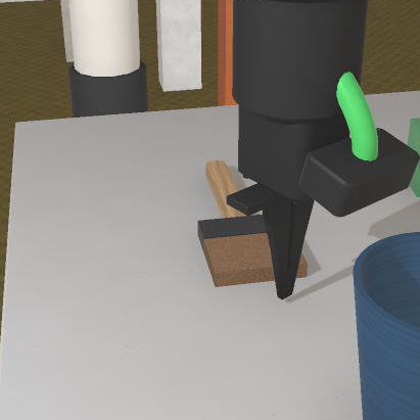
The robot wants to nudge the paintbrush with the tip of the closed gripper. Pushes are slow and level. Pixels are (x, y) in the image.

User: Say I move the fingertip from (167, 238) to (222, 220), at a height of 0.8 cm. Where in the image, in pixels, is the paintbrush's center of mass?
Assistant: (241, 228)

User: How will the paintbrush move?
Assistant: It slides, and turns clockwise by about 20° (seen from above).
